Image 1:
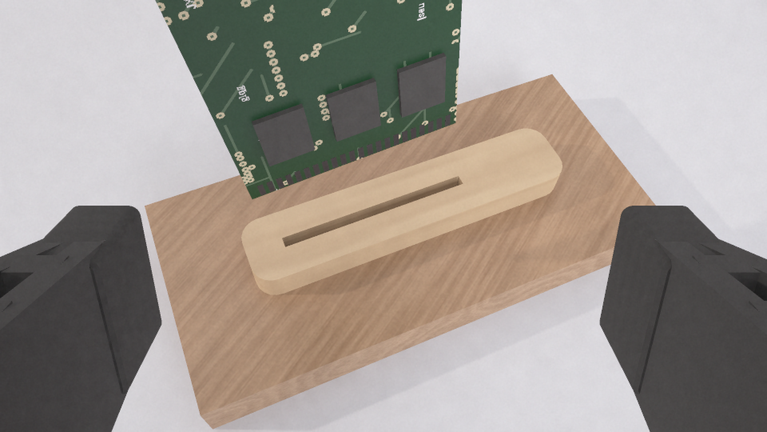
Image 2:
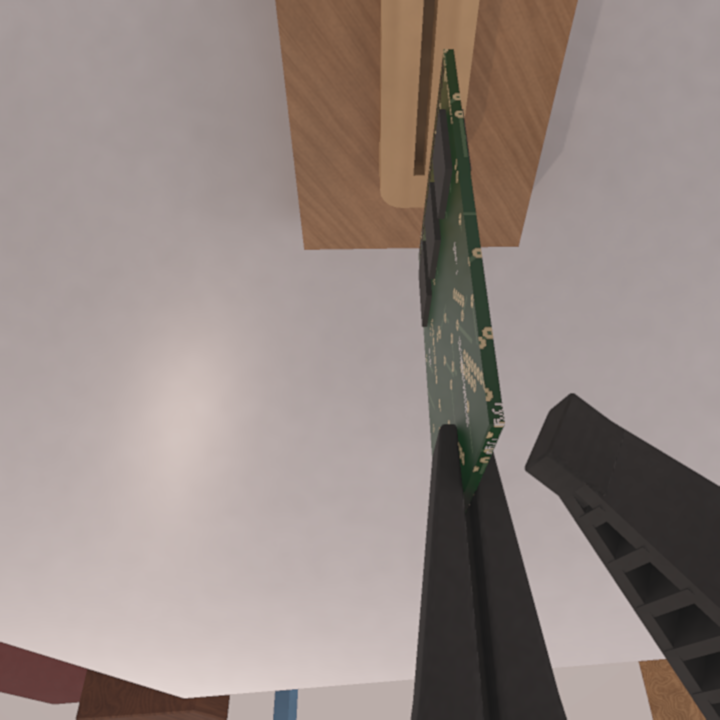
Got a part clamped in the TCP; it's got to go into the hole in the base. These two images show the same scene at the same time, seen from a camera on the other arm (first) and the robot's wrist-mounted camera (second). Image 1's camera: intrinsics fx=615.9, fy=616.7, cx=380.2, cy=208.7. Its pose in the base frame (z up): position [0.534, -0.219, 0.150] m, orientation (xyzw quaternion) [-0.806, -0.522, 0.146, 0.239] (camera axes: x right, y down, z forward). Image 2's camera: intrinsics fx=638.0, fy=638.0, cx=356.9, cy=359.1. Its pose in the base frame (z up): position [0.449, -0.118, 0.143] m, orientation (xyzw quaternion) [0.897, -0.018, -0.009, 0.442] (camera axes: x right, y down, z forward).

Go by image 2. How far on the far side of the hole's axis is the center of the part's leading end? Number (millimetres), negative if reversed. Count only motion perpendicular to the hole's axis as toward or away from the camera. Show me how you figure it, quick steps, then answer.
Image 2: leading end at [433, 169], hole at [425, 75]
Image 1: leading end at [355, 158], hole at [375, 210]
Let g be the gap along the axis, d the offset away from image 2's camera, and s the offset to the right in image 2
s ≈ -0.8 mm
In image 2 it looks 15.7 mm out along the axis: 0.48 g + 0.88 d + 0.01 s = 15.7
In image 1 it looks 11.0 mm out along the axis: 0.54 g - 0.47 d - 0.7 s = 11.0
Solving: g = 23.6 mm, d = 5.0 mm
=> 5.0
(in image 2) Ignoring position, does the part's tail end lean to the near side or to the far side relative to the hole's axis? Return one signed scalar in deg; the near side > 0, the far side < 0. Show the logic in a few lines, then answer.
Leading end at [433, 169]
50 mm back along its center line: [455, 414]
If it were straight, that would be at [459, 396]
The difference has a component of 18.5 px to the far side
At about 3.98 px/mm, that's 18.5 / 3.98 = 4.6 mm
Its tail end leans asin(4.6 / 50) = 5° that way, so its leading end points to the near side
=> -5
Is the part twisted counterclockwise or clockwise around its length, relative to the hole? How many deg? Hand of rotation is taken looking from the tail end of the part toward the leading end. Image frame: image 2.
Clockwise, 1 deg
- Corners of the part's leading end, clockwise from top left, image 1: [252, 193], [450, 119], [454, 124], [254, 199]
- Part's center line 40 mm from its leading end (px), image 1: [327, 11]
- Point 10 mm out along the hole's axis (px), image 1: [375, 187]
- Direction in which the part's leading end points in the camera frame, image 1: [0.07, 0.50, 0.86]
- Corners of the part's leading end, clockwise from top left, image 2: [443, 50], [453, 50], [426, 253], [418, 253]
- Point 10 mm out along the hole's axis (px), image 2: [429, 102]
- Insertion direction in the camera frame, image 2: [0.00, -0.79, 0.61]
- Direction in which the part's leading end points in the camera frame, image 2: [0.00, -0.85, 0.53]
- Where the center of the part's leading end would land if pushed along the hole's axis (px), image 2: [424, 98]
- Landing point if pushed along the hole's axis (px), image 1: [357, 216]
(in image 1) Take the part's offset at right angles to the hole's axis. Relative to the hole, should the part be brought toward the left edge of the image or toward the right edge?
It should be brought toward the right edge.
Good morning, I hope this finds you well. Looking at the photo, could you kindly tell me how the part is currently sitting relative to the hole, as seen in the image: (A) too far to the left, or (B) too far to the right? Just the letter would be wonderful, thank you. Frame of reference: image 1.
A
